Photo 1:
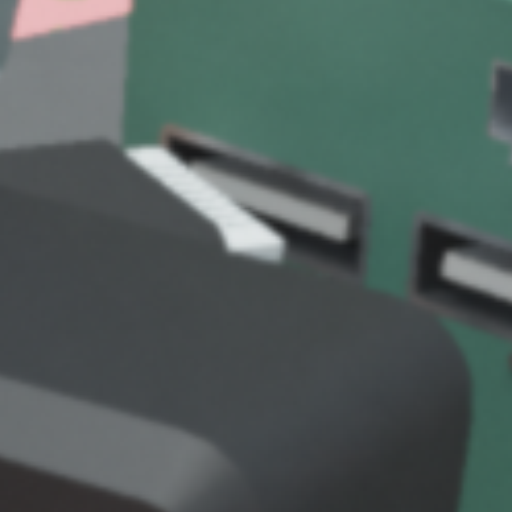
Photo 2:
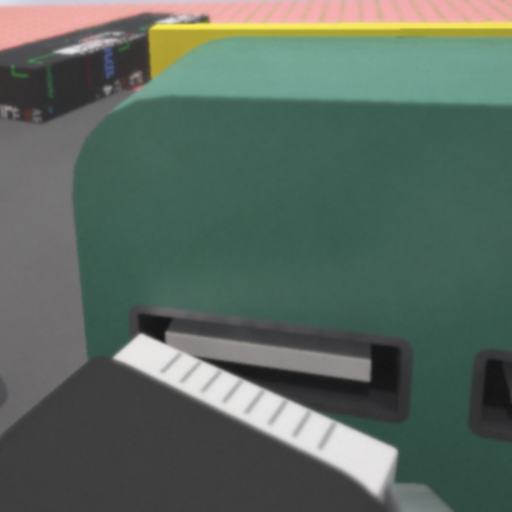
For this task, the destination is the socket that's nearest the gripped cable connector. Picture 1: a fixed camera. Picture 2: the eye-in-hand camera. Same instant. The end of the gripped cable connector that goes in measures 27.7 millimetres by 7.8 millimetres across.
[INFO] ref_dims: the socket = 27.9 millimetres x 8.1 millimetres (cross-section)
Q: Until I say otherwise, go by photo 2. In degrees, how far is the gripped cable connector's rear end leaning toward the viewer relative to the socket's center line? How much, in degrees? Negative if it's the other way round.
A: -5
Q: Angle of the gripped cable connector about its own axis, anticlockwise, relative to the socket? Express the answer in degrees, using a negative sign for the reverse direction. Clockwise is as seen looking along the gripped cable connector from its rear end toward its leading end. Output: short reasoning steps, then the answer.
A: Across its leading end, its midline runs from (141, 361) to (394, 483)
Matched to the socket, that would run from (142, 367) to (394, 476)
So it's rolled about 3° clockwise
So: -3
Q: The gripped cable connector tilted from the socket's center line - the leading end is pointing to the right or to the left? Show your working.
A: Leading end at (253, 415)
10 mm back along its center line: (199, 486)
If it were straight, that would be at (234, 497)
The difference has a component of 36.9 px to the left
At about 11.94 px/mm, that's 36.9 / 11.94 = 3.1 mm
Its rear end leans asin(3.1 / 10) = 18° that way, so its leading end points to the right
So: right
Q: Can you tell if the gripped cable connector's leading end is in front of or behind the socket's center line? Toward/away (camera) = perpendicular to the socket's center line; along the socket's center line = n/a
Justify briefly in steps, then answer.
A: Photo 2: leading end at (253, 415), socket at (262, 361)
Photo 1: leading end at (217, 228), socket at (261, 203)
Let g be the gap along the axis, d the offset away from photo 2's camera, and s the offset to the right in photo 2
s ≈ 0.3 mm
In photo 2 it looks 5.1 mm out along the axis: 0.61 g + 0.79 d = 5.1
In photo 1 it looks 1.3 mm across the axis (down is positive): 0.8 d + 0.61 s = 1.3
Solving: g = 6.6 mm, d = 1.4 mm
So: behind
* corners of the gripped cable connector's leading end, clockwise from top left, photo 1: (159, 146), (284, 241), (278, 313), (154, 215)
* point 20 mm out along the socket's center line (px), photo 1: (126, 239)
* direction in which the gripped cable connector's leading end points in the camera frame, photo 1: [0.88, -0.12, 0.47]
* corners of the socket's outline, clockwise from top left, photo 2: (137, 312), (402, 346), (398, 414), (141, 373)
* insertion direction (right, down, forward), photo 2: [0.29, -0.28, 0.92]
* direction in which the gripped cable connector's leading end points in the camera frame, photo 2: [0.58, -0.27, 0.77]
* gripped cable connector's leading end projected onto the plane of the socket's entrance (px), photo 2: (263, 372)
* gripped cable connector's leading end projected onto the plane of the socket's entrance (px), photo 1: (261, 216)
